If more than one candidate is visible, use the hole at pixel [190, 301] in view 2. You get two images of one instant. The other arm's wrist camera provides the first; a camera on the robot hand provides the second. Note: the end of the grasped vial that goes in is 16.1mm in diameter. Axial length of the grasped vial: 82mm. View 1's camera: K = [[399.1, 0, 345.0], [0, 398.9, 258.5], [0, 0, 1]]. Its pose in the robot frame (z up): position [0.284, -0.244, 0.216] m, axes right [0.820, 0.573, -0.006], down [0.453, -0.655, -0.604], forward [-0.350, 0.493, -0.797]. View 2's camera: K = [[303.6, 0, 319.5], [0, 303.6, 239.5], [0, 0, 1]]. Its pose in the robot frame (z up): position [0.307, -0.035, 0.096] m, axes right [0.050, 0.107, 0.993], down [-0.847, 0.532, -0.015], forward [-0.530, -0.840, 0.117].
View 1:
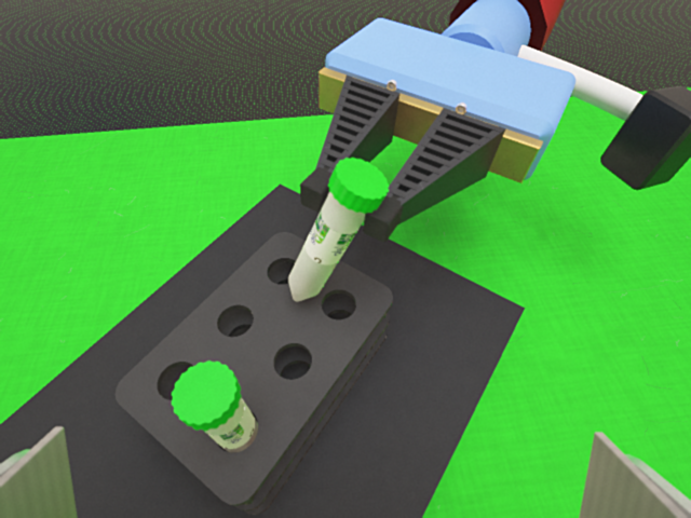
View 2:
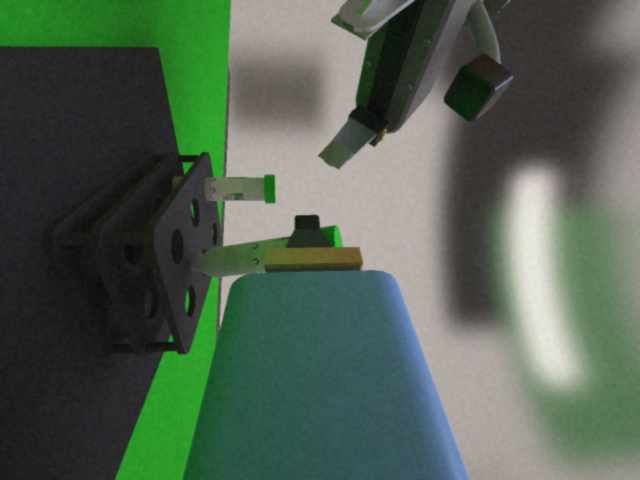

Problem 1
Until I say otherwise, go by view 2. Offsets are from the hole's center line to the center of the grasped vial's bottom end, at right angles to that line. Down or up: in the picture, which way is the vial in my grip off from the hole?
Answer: up
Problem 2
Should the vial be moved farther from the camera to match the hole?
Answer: Yes
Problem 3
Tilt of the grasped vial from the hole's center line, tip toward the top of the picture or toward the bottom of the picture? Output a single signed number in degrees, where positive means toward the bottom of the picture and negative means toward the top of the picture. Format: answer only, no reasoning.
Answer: +4
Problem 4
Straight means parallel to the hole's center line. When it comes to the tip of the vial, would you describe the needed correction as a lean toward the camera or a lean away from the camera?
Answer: Toward
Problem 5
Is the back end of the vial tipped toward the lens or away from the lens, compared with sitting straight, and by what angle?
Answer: Toward the lens, 22°
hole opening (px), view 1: [283, 270]
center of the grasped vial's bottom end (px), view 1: [296, 298]
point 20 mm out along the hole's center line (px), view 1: [278, 246]
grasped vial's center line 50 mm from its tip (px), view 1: [331, 235]
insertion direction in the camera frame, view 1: [0.01, 0.60, 0.80]
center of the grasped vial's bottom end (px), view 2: [192, 265]
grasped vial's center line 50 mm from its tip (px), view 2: [277, 254]
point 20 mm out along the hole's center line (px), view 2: [228, 299]
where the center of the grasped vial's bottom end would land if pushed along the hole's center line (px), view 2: [189, 265]
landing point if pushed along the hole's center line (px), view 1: [296, 299]
